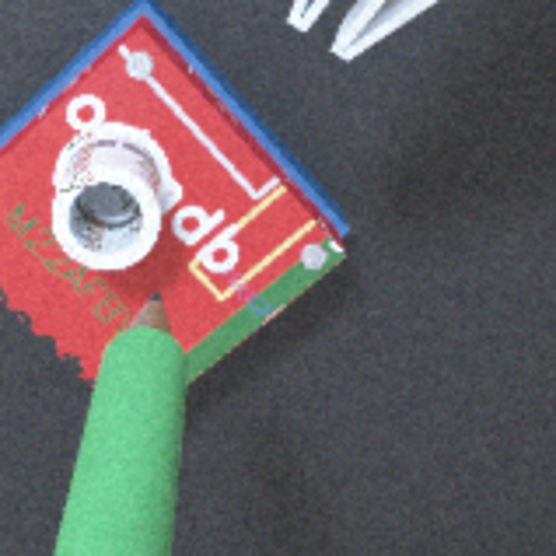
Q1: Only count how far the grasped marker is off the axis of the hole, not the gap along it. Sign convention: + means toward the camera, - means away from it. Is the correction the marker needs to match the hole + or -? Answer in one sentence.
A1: The correction is +.
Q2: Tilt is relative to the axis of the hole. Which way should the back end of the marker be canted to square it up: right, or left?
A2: It should be canted right.
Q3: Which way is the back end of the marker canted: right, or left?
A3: It's canted left.
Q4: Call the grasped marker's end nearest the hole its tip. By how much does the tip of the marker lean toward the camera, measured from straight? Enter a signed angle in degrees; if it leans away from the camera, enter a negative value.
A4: 2°
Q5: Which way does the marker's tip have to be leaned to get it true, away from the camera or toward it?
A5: Away
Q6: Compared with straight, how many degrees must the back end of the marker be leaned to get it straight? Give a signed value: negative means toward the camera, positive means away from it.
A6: -2°
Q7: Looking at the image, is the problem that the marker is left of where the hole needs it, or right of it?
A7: It's right of it.
